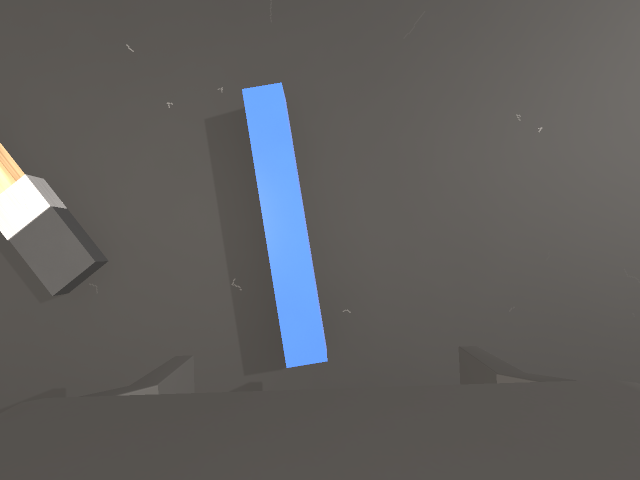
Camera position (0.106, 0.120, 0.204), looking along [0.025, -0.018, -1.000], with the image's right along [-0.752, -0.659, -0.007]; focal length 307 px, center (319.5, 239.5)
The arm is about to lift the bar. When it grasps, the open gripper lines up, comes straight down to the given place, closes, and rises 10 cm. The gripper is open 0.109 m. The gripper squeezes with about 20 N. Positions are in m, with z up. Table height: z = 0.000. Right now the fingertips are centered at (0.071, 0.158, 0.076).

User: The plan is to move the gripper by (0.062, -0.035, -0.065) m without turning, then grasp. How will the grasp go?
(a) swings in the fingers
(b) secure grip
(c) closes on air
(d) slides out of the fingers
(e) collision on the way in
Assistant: b
